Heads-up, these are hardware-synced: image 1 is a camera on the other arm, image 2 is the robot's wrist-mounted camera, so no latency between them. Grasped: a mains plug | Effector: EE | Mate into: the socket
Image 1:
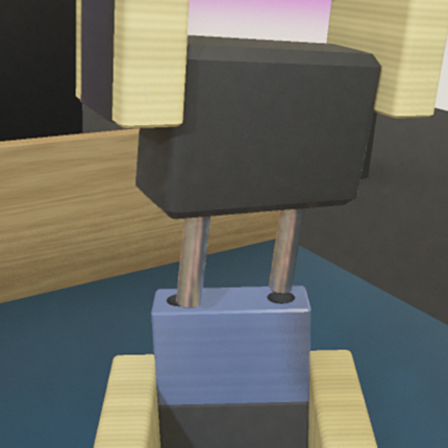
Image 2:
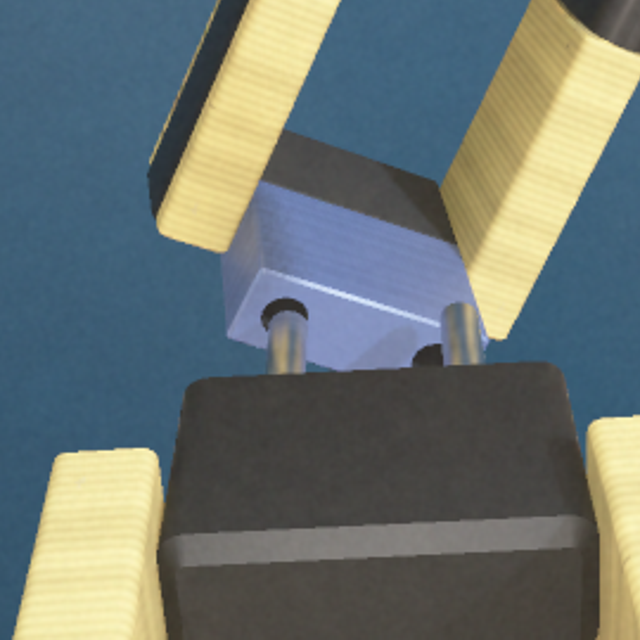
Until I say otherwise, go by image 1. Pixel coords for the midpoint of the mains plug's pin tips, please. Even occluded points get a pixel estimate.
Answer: x=235, y=296

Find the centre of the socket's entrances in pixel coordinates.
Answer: x=230, y=298

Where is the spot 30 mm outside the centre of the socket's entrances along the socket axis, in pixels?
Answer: x=226, y=143

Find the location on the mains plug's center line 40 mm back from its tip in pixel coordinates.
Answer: x=264, y=75

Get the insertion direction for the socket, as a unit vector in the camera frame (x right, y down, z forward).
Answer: [0.03, 0.94, 0.33]

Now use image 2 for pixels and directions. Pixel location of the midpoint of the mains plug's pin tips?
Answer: x=373, y=320

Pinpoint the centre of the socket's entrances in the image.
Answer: x=360, y=340

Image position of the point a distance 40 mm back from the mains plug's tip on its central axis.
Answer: x=380, y=569

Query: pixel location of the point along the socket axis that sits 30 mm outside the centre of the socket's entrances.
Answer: x=399, y=527

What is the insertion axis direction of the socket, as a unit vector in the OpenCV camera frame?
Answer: [-0.13, -0.46, 0.88]

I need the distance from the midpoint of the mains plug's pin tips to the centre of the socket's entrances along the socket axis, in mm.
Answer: 3 mm

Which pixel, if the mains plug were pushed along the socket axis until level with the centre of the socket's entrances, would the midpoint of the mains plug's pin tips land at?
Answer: x=370, y=306

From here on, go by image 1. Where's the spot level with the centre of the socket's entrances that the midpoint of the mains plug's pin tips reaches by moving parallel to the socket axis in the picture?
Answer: x=236, y=310

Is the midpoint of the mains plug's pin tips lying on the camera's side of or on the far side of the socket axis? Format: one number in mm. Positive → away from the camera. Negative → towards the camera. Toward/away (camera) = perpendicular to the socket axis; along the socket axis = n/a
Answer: -5

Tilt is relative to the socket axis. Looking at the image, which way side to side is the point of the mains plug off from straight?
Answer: Left

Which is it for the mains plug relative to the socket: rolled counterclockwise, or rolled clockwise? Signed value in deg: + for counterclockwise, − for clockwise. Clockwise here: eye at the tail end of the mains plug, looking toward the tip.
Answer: 28

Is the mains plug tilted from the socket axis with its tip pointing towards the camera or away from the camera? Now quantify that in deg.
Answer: 0°

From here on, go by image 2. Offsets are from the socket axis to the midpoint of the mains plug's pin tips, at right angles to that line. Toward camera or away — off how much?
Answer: 4 mm toward the camera.
